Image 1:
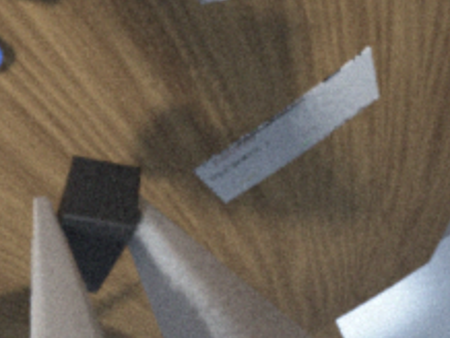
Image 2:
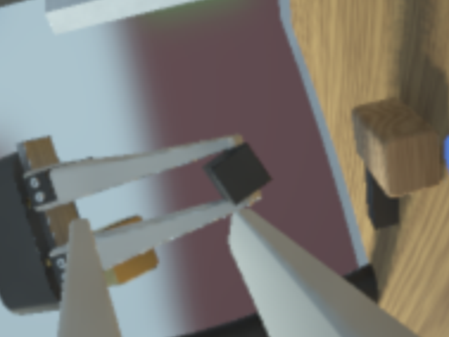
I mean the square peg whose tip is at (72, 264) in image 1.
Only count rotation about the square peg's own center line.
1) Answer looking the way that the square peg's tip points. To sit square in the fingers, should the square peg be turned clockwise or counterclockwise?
Counterclockwise
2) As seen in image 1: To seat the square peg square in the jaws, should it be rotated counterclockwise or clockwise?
Counterclockwise
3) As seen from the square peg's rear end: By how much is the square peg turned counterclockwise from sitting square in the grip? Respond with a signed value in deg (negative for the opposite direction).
-15
